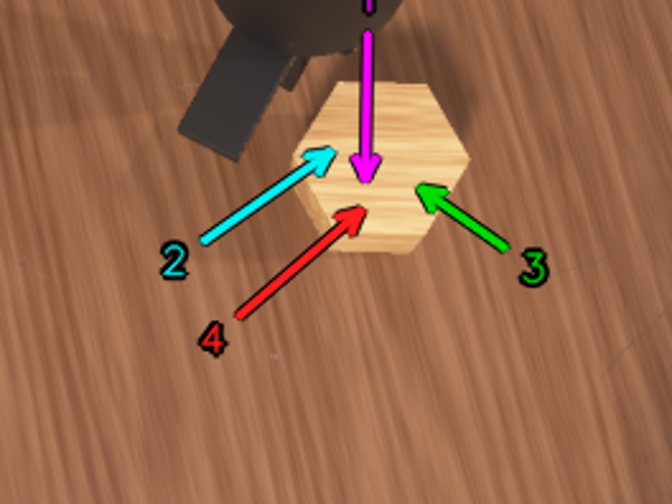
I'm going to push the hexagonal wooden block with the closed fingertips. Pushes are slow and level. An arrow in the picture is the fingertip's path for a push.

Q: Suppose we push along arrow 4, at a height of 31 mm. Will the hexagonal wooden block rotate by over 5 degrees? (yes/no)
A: yes
